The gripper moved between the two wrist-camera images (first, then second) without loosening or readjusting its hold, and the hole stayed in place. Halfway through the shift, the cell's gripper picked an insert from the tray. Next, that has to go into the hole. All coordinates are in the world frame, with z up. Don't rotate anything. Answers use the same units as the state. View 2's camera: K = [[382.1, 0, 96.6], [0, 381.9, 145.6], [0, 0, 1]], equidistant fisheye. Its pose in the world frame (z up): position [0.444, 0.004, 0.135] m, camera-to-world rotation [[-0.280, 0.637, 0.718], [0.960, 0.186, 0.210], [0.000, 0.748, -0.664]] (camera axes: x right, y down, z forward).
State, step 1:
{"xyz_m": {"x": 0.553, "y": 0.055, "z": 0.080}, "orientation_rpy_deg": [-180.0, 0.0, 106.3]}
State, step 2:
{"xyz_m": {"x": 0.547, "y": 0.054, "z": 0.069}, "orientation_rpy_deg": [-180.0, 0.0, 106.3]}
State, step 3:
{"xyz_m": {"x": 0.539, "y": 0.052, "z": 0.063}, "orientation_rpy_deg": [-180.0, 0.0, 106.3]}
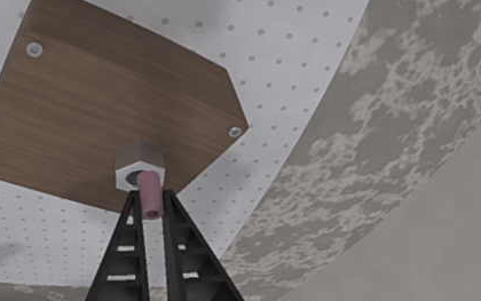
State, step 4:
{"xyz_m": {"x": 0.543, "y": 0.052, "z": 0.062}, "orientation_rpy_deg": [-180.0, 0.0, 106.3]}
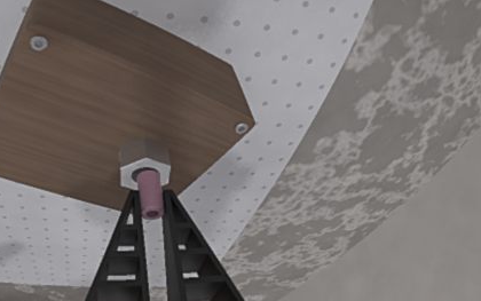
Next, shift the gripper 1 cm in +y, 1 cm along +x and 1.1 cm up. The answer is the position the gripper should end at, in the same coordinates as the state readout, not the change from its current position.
{"x": 0.553, "y": 0.062, "z": 0.073}
